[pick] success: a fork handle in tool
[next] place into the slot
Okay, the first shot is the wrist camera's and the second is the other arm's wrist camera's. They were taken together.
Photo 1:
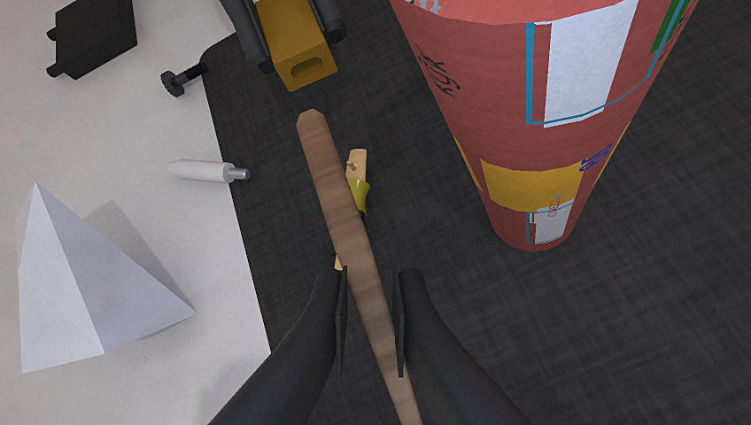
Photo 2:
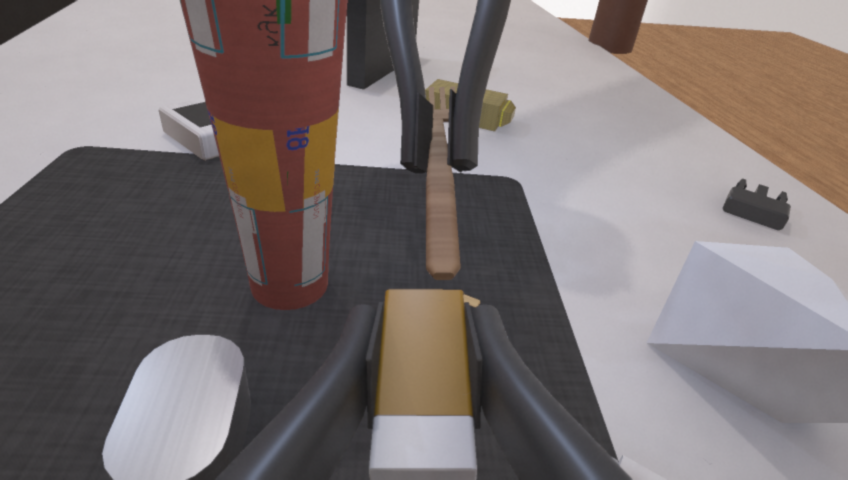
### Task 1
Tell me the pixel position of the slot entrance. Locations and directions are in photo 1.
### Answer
(306, 68)
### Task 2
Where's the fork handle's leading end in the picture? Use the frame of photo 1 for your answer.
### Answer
(307, 113)
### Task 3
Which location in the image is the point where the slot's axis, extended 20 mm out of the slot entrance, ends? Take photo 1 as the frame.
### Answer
(321, 107)
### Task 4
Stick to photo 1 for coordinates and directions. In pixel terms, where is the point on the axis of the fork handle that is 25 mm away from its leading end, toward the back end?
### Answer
(326, 169)
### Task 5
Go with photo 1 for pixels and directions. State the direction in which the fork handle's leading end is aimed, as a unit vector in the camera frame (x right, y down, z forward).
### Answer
[-0.31, -0.82, 0.48]
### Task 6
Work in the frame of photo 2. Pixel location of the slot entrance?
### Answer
(424, 309)
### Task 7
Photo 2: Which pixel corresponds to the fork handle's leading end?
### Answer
(443, 276)
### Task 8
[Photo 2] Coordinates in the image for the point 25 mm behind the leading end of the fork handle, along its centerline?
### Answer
(441, 225)
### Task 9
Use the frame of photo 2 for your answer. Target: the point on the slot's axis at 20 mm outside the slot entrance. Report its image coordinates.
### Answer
(424, 260)
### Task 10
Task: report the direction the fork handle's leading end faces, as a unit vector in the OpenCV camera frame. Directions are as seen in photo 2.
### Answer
[-0.01, 0.62, -0.78]
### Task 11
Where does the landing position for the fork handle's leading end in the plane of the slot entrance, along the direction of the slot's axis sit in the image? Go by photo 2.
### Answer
(444, 318)
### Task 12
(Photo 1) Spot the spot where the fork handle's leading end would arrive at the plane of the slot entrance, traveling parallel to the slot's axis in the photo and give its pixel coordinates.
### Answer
(296, 80)
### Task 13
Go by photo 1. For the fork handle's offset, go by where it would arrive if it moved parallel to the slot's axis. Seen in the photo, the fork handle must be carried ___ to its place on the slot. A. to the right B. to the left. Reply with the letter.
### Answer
A
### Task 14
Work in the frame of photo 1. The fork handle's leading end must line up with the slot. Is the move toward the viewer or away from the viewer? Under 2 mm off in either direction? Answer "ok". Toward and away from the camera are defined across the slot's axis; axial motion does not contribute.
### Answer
toward
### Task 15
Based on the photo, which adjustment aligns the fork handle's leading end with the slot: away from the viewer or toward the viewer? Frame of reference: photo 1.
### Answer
toward
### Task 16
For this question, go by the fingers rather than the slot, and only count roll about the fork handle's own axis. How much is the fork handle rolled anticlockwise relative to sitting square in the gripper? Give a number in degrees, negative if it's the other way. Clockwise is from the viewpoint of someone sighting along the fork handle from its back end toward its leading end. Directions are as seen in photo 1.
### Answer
13.5
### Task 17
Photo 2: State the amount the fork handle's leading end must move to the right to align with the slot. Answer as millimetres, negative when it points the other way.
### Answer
-5.4
